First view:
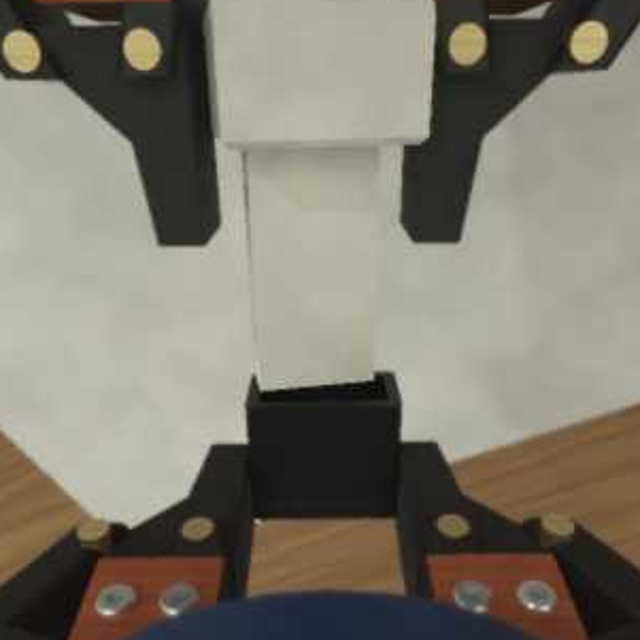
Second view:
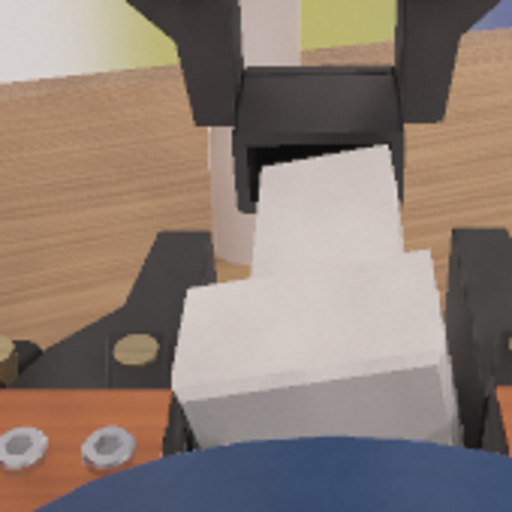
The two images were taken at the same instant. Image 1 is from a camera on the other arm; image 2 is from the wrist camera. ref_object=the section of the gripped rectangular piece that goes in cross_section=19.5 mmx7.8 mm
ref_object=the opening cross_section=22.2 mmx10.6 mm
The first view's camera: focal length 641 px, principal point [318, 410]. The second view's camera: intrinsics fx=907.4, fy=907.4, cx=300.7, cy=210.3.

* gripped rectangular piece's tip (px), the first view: [313, 376]
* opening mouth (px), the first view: [323, 388]
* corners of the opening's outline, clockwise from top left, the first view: [263, 377], [383, 375], [388, 400], [258, 401]
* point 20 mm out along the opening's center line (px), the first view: [322, 277]
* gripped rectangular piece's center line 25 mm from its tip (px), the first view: [310, 230]
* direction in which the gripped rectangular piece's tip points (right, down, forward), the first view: [0.01, 0.90, 0.44]
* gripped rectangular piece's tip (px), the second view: [329, 177]
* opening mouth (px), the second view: [318, 173]
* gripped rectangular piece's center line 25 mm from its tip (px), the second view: [330, 281]
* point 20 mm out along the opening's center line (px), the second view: [318, 252]
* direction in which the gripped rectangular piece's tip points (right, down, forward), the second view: [0.02, -0.58, 0.82]
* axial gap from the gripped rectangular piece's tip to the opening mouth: 2.8 mm
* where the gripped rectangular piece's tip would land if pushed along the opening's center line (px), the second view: [329, 167]
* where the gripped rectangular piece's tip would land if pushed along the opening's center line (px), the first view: [313, 391]
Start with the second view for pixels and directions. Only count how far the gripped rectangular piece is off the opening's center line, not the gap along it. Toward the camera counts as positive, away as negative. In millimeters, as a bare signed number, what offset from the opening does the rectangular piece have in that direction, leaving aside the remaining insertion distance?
1.2
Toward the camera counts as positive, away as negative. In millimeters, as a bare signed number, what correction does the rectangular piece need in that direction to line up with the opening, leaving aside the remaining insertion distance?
-1.2
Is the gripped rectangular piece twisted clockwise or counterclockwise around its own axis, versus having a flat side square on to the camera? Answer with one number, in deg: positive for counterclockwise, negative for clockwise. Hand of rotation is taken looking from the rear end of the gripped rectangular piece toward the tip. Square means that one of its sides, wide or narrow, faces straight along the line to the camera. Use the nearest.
+11
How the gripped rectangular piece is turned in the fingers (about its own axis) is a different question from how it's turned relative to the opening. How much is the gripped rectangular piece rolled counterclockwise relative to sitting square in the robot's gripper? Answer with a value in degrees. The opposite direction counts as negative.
+11
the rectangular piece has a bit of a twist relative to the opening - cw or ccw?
ccw
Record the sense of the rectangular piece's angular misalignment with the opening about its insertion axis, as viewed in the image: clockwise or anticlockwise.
anticlockwise
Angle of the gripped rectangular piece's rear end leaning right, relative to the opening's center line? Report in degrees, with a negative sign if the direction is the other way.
0
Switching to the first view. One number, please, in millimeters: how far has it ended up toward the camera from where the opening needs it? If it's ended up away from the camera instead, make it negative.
+1.1 mm
